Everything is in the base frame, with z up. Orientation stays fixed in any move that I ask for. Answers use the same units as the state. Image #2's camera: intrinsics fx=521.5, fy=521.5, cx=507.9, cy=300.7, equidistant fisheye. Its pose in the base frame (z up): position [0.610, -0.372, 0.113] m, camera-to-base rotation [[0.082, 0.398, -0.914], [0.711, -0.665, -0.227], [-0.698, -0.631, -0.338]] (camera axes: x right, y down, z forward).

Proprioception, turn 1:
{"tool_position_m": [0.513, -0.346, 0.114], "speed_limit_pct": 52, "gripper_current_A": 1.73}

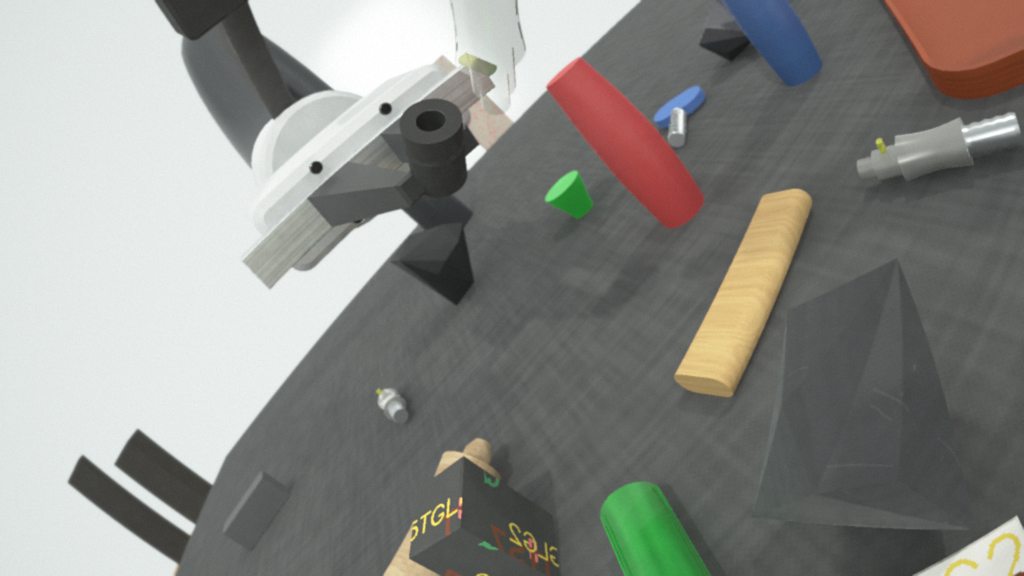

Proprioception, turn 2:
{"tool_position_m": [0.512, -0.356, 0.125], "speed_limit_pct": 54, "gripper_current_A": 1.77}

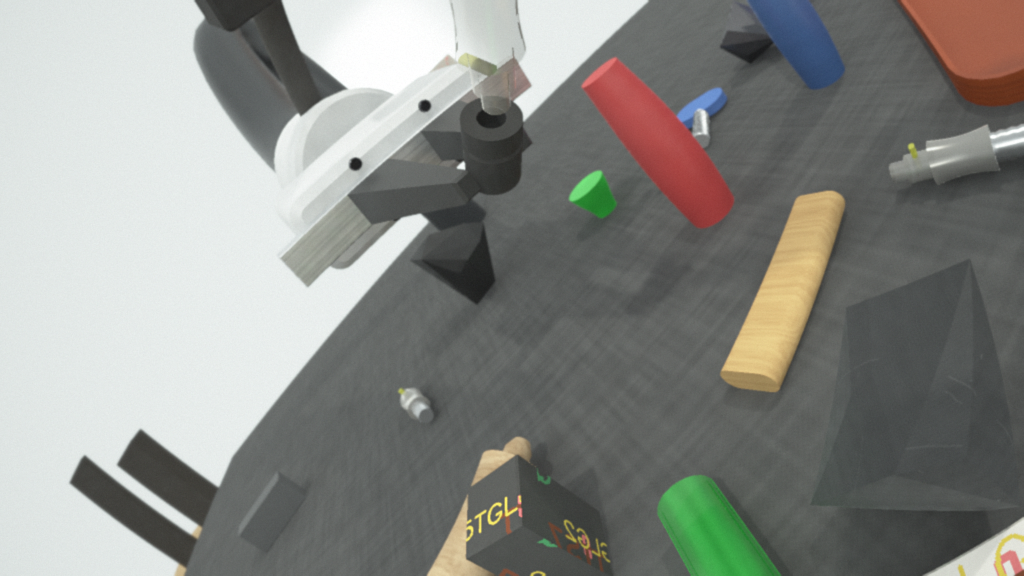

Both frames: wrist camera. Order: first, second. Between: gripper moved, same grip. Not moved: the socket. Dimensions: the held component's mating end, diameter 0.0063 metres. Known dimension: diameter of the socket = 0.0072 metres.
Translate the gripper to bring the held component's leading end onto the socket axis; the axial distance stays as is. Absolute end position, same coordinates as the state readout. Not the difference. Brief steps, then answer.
Now at [0.512, -0.356, 0.125]
Move by [-0.004, 0.002, 0.003]
x: 0.512 - 0.004 = 0.508
y: -0.356 + 0.002 = -0.354
z: 0.125 + 0.003 = 0.128
Answer: [0.508, -0.354, 0.128]

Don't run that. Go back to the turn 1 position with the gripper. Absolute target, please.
[0.513, -0.346, 0.114]
